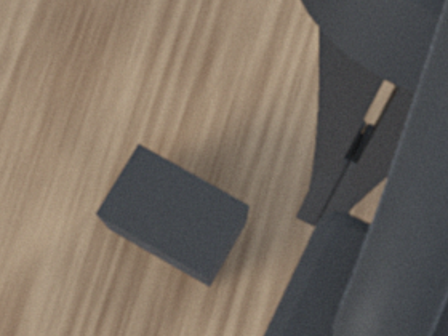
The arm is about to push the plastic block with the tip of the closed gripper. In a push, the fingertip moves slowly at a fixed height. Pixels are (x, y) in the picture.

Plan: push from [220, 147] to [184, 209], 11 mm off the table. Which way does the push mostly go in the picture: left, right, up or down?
down

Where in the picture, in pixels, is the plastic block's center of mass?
[175, 218]

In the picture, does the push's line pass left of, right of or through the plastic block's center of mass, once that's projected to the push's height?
Through it

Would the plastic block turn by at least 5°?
No.
